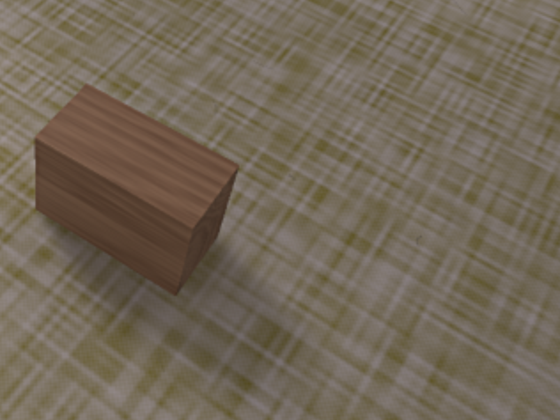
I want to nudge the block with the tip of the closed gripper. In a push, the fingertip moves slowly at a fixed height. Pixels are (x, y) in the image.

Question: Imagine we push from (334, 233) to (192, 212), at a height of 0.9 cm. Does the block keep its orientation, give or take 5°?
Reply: Yes
